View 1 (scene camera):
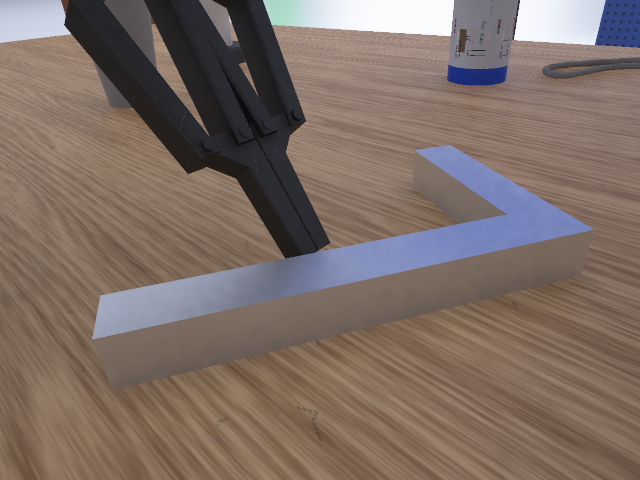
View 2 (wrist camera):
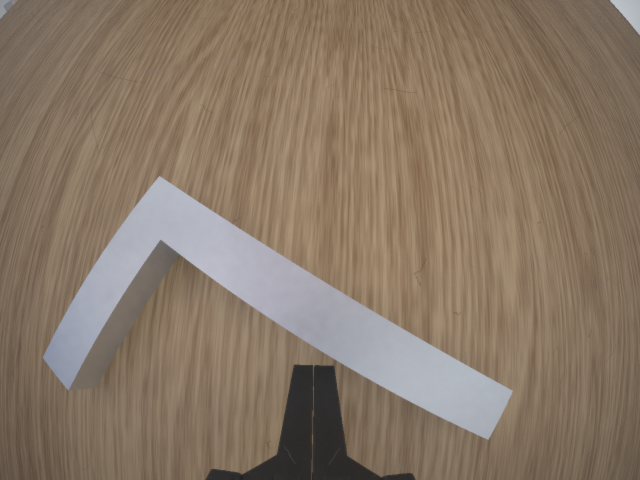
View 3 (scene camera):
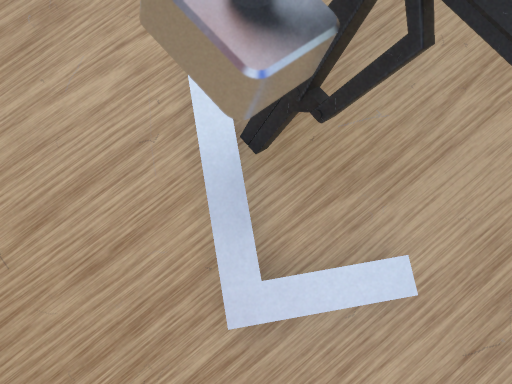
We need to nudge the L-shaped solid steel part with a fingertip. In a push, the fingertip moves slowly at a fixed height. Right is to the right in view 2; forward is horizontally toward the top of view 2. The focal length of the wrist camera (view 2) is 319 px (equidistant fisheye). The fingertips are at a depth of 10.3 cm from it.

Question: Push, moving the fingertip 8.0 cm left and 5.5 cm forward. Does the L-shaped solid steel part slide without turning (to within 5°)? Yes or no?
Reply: Yes

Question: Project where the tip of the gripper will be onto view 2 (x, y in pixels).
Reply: (128, 227)

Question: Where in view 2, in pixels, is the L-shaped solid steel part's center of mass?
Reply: (237, 312)

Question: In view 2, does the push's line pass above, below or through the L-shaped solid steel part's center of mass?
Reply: Through it

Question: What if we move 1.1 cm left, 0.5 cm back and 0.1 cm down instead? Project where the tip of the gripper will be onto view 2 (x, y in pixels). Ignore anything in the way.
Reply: (282, 390)

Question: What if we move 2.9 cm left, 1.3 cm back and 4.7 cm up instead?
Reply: (178, 445)
